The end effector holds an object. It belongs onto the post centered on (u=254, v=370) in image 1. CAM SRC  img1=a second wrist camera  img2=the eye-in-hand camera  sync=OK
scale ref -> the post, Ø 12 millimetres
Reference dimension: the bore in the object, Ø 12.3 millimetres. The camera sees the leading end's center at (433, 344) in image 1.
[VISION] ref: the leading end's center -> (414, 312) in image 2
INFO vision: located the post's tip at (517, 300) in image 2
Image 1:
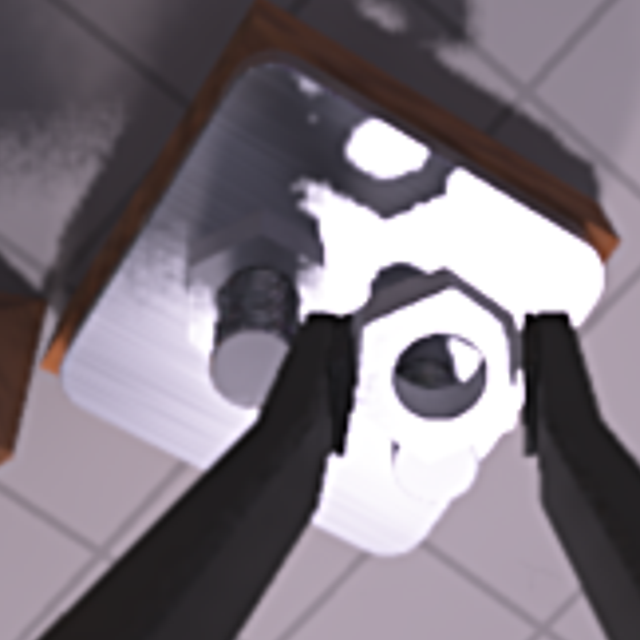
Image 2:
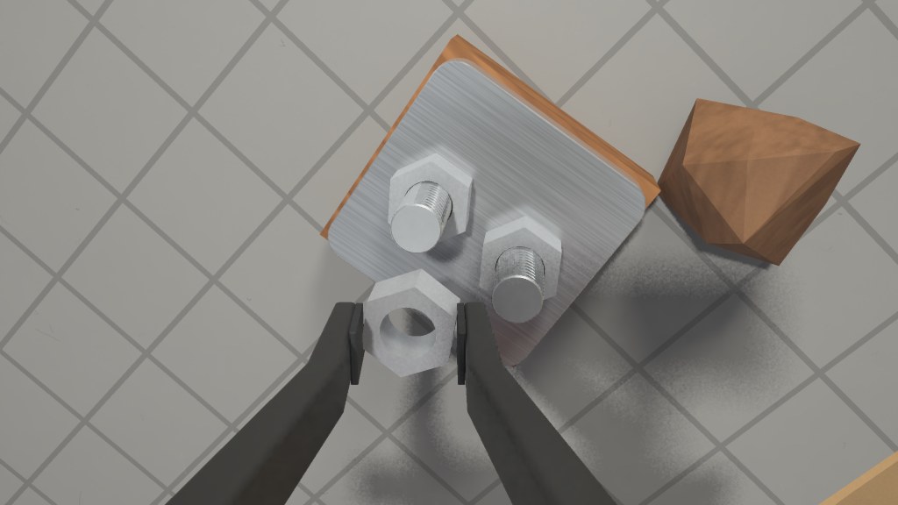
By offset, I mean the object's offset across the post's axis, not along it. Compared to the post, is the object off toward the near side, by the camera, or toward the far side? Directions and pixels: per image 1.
Toward the near side, 3 mm.

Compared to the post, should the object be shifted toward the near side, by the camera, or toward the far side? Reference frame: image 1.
Toward the far side, 3 mm.

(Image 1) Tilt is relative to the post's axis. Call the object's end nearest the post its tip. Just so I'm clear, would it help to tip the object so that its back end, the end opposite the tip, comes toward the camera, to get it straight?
No

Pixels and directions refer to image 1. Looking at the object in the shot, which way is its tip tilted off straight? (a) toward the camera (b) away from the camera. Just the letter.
b

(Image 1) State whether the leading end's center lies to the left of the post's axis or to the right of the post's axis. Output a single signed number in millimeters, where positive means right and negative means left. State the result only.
23

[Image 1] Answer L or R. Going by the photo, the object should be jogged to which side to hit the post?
L
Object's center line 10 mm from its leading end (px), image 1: (440, 376)
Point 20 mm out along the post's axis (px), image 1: (248, 449)
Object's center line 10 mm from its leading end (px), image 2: (407, 332)
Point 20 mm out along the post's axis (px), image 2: (514, 337)
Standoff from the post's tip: 2 mm
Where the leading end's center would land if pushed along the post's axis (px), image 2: (416, 308)
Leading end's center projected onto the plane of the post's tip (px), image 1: (432, 336)

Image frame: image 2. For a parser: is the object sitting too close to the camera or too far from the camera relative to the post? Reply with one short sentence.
It is too far from the camera.

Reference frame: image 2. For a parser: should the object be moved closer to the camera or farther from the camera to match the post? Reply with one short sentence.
It should be moved closer to the camera.

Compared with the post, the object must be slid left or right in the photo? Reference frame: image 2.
Right

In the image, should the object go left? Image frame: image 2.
No
